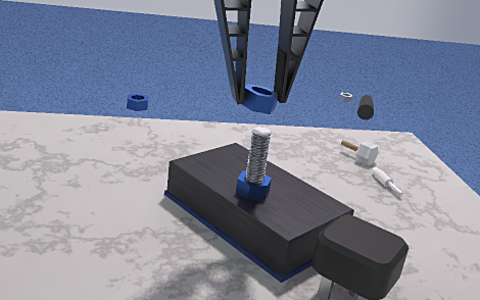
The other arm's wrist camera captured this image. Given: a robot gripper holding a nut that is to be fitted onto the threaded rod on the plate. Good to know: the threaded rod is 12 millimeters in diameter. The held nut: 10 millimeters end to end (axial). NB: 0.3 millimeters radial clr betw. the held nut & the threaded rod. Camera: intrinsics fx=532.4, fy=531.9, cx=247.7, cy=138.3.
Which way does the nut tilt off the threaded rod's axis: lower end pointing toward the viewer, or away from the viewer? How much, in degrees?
toward, 3 deg
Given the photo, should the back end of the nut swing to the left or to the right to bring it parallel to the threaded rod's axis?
left
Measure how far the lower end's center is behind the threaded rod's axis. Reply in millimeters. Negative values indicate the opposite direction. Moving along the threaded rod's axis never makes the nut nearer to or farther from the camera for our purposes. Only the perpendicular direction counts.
-2
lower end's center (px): (257, 106)
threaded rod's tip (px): (261, 130)
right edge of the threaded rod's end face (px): (271, 132)
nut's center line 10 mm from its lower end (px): (261, 91)
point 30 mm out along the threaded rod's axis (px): (269, 83)
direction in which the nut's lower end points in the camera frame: [-0.28, 0.90, 0.35]
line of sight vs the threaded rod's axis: 67 deg
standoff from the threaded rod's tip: 15 mm
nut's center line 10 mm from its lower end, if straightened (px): (259, 90)
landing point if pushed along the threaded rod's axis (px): (253, 130)
